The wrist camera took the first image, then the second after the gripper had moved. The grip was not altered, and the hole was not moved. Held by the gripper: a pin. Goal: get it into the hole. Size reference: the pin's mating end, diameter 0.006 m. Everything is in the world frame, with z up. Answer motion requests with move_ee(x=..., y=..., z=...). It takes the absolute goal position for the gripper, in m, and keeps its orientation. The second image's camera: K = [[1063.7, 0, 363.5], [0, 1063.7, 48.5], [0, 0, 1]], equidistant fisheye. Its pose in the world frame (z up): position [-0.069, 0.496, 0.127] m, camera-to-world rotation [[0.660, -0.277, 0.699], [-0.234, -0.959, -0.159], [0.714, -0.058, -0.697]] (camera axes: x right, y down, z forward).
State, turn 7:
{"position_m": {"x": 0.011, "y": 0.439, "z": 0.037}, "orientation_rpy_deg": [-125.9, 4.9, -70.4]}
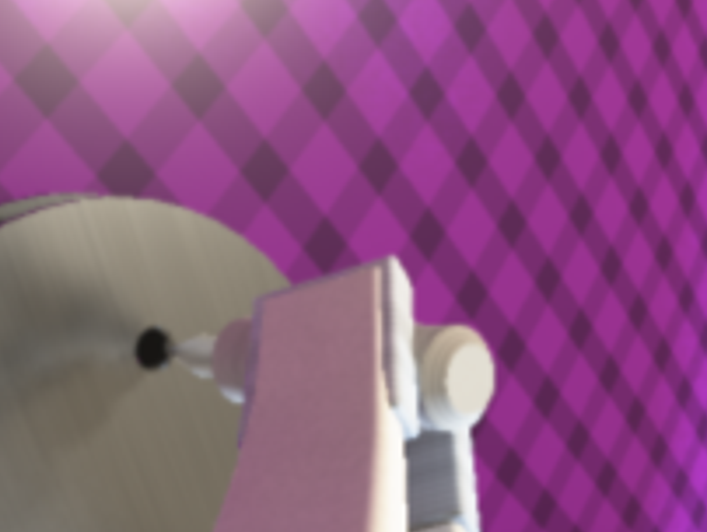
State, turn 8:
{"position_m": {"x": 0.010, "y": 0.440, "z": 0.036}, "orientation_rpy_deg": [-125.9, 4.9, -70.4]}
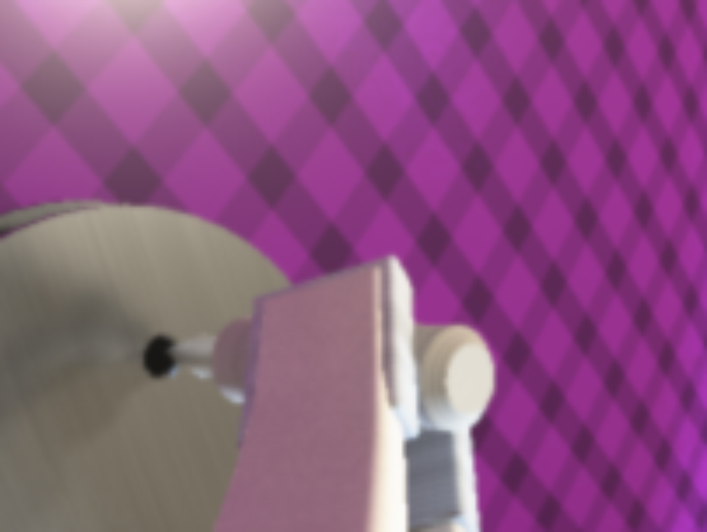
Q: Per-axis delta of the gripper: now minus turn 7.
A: {"x": -0.001, "y": 0.001, "z": -0.001}
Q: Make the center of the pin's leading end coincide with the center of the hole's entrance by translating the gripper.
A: move_ee(x=0.009, y=0.440, z=0.036)
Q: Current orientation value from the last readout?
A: [-125.9, 4.9, -70.4]
